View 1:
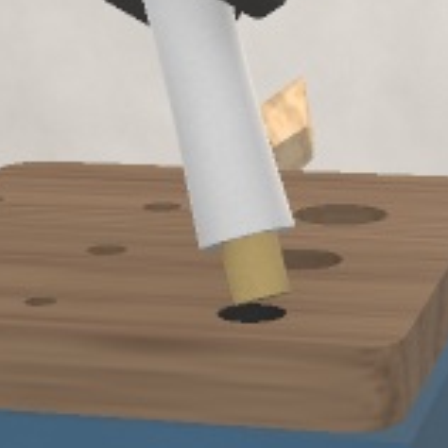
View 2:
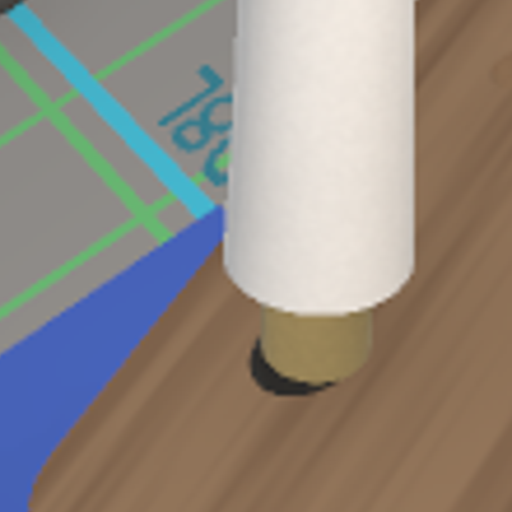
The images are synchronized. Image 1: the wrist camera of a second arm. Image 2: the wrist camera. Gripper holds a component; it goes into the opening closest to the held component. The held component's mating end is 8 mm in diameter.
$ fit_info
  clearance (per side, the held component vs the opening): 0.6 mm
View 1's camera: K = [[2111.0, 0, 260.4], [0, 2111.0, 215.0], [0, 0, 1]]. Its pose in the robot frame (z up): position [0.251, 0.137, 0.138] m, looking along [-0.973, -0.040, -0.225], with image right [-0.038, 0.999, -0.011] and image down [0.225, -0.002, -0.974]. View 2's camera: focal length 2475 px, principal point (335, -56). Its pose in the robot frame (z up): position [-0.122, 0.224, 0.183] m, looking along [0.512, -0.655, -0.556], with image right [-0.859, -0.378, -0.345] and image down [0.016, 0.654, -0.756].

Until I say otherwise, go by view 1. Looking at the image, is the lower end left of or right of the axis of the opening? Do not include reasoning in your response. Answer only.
right
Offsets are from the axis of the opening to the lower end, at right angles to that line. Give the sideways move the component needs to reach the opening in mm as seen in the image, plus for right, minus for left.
-2 mm
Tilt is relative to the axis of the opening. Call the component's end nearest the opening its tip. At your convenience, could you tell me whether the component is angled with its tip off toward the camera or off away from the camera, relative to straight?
Toward
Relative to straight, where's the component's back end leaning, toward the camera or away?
It's leaning away from the camera.
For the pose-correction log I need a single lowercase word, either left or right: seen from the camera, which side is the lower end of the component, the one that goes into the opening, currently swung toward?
right
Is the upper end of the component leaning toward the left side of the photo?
Yes
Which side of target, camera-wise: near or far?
Far.
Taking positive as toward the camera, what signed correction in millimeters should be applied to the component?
+2 mm
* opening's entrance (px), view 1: (251, 313)
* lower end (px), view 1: (262, 298)
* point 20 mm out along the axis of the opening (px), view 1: (249, 169)
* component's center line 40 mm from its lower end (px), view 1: (192, 19)
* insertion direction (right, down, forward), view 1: [0.01, 0.97, 0.23]
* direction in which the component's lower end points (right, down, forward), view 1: [0.24, 0.97, -0.09]
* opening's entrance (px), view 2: (310, 346)
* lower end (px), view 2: (315, 348)
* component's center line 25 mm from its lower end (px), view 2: (324, 59)
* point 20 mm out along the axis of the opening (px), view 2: (208, 153)
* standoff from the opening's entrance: 2 mm
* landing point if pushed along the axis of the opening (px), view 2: (323, 363)
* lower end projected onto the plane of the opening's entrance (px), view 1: (262, 309)
